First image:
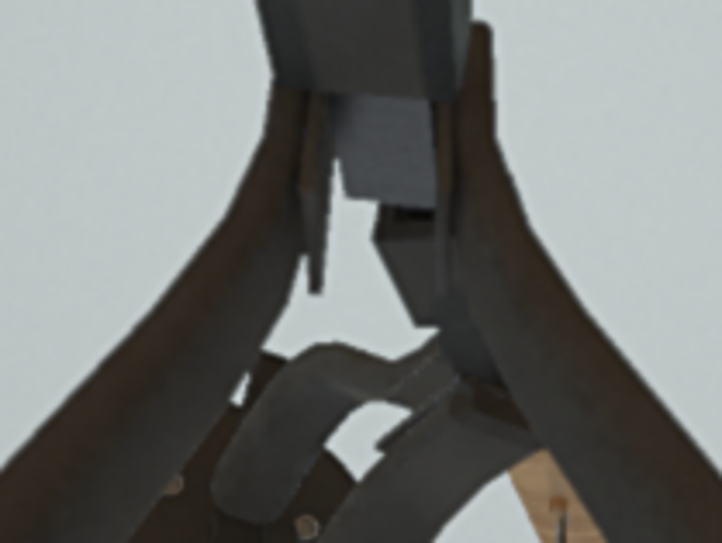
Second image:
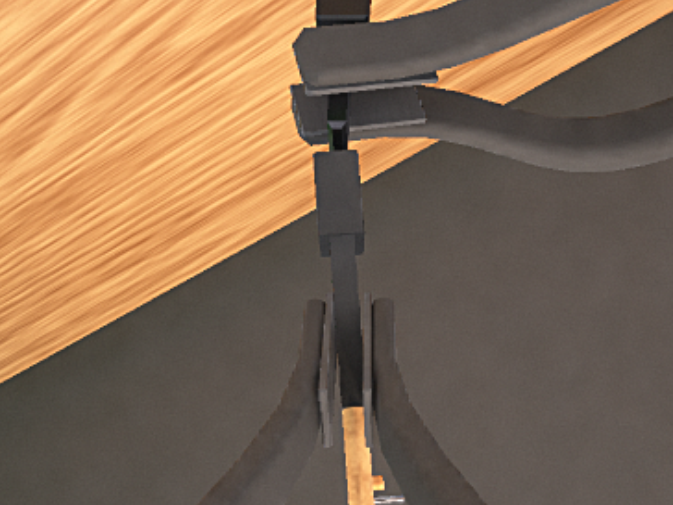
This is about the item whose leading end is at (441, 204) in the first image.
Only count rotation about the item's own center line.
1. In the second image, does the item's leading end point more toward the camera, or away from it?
away
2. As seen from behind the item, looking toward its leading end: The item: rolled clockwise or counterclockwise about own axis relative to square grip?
clockwise
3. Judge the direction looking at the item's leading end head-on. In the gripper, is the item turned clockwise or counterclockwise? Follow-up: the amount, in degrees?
counterclockwise, 3°
